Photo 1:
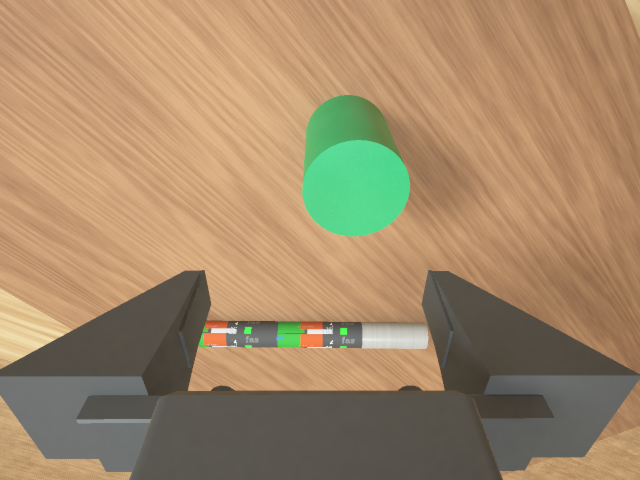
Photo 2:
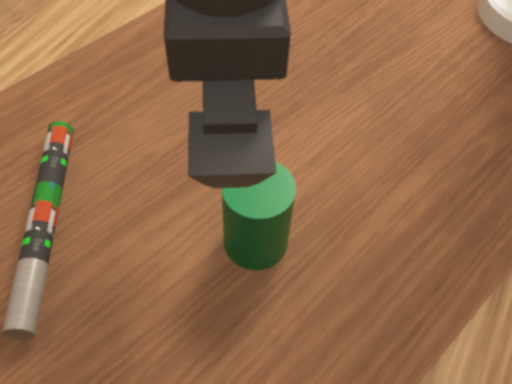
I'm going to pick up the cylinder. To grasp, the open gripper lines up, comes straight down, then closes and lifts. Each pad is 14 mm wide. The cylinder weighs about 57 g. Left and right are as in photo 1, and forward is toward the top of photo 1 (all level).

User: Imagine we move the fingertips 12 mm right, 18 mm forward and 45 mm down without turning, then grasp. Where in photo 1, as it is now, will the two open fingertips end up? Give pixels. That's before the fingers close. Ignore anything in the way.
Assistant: (259, 171) and (436, 171)

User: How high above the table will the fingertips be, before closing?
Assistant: 45 mm

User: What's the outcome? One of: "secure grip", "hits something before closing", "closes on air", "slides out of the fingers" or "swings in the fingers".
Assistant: secure grip

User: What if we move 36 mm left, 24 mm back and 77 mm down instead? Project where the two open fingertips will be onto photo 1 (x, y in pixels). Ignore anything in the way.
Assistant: (177, 222) and (310, 223)

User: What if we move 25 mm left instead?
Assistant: (127, 287) and (344, 287)
